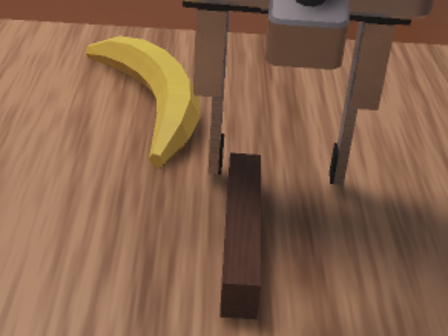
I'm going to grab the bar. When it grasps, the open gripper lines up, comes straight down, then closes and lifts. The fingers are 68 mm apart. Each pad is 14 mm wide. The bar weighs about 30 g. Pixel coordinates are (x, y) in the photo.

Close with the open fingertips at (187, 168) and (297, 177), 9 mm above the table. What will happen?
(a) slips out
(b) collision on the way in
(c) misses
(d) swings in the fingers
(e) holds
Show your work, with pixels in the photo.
Way in: clear.
The fingers overlap it by 14 mm from their tips.
Width at the pads: 18 mm
Once gripped, the pads press on it head-on.
Weight: about 30 g
Center of mass: (242, 227), 59 mm horizontally from the middle of where it's gripped
The pads can hold that.
Answer: e
